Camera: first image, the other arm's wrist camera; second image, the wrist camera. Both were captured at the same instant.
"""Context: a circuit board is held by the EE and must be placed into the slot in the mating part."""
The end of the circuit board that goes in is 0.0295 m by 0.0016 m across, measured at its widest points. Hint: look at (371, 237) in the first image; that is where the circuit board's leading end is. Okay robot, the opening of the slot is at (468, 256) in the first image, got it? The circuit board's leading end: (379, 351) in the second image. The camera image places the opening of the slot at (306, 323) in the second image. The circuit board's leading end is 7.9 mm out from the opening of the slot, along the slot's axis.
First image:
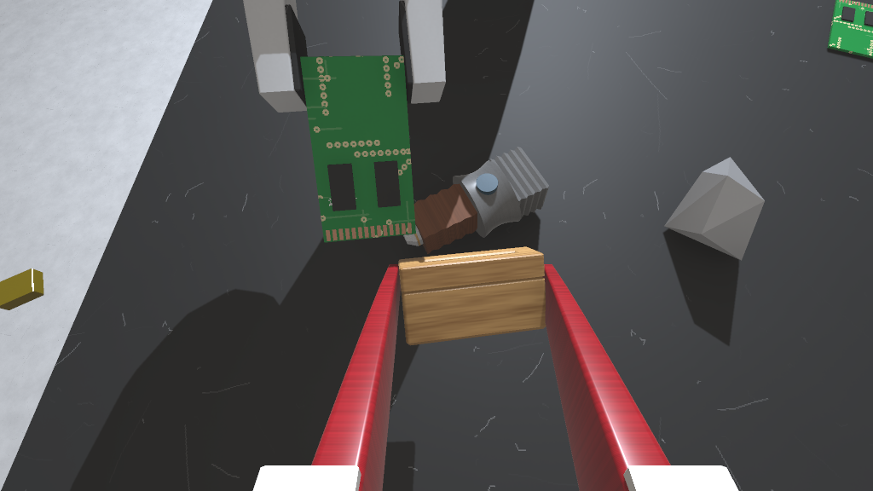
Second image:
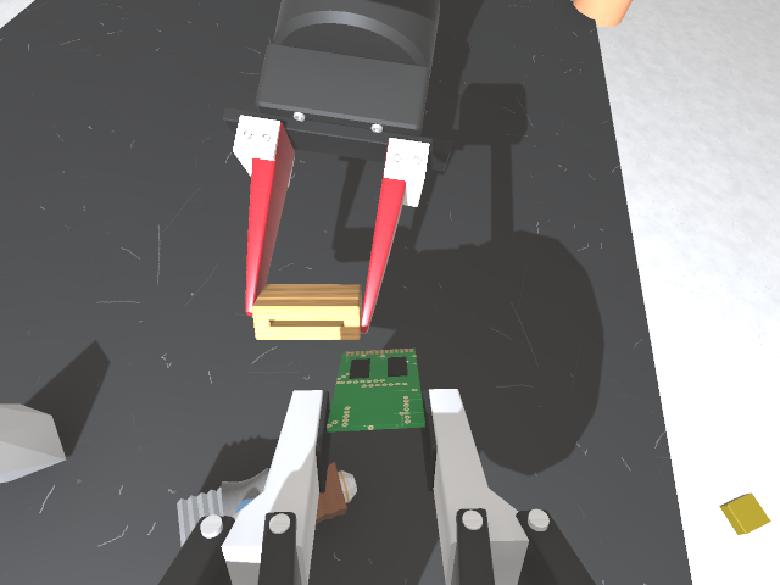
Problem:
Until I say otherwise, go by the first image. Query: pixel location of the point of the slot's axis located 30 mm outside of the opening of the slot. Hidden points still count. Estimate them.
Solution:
(461, 160)

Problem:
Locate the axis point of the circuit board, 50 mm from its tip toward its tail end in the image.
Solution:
(354, 73)

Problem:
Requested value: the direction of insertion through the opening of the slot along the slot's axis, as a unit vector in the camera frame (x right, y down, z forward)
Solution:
[0.08, 0.99, 0.13]

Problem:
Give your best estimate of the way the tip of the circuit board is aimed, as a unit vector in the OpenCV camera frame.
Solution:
[0.05, 0.97, 0.25]

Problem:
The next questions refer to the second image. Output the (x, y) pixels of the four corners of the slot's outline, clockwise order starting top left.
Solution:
(269, 320), (343, 320), (344, 327), (269, 327)

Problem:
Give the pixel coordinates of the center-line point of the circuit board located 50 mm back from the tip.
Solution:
(376, 418)

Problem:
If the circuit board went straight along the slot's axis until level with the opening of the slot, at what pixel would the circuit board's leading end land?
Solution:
(379, 341)

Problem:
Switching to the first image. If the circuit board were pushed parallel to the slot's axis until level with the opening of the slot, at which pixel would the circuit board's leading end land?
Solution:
(373, 261)

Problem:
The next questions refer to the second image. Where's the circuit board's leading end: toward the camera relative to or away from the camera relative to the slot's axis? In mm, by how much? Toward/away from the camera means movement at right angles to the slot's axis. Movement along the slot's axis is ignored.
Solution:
away, 3.8 mm

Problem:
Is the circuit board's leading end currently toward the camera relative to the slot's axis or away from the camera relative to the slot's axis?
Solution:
away

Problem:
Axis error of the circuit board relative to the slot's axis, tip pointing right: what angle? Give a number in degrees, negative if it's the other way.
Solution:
2

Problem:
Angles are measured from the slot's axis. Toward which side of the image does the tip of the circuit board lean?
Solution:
Right

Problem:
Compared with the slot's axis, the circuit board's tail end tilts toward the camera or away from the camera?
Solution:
toward

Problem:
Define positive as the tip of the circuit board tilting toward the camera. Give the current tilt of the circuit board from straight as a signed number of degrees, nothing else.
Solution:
-7

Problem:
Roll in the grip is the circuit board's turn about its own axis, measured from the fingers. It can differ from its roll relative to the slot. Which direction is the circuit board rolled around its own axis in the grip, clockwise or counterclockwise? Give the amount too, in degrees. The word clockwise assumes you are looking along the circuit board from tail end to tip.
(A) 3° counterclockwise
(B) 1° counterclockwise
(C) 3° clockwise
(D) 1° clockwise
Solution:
A

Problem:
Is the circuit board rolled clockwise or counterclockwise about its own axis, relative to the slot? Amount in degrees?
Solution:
counterclockwise, 4°

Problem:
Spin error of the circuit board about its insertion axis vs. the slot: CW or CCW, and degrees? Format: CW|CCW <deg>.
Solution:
CCW 4
